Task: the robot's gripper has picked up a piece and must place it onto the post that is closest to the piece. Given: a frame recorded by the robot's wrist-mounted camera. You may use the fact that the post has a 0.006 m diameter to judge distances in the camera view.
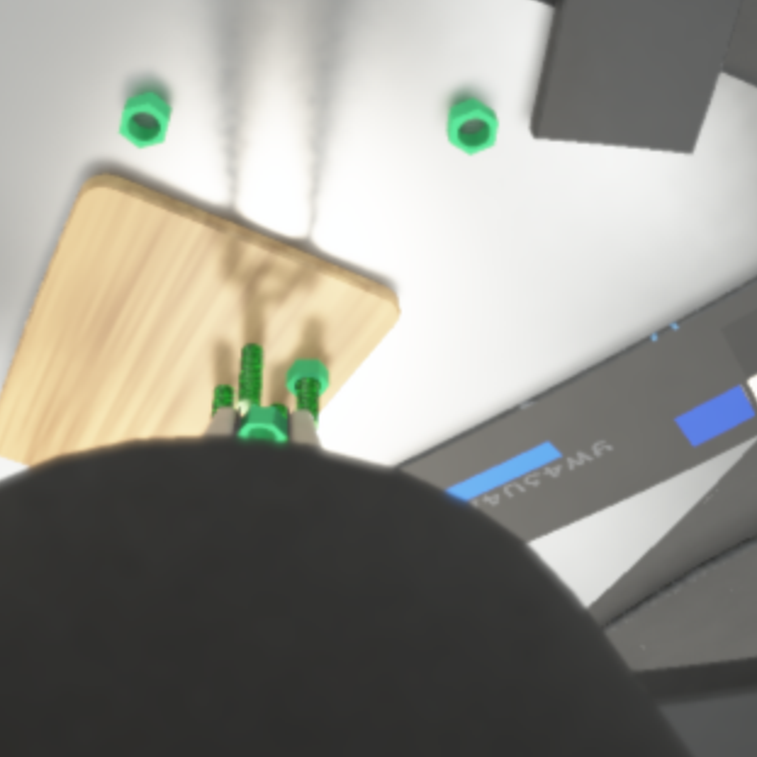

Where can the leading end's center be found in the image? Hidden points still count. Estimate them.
(264, 417)
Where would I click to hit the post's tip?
(249, 407)
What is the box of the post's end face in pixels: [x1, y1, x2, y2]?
[236, 398, 261, 414]
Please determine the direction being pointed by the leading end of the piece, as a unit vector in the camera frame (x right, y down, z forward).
[0.10, -0.74, 0.66]
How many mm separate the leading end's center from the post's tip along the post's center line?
3.2 mm
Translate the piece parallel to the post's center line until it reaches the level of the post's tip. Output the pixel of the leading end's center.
(265, 407)
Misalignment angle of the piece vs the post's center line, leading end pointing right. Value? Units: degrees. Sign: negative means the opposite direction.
5.1
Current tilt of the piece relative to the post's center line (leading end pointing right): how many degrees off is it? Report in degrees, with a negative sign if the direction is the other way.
5.1
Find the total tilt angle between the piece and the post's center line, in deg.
7.0
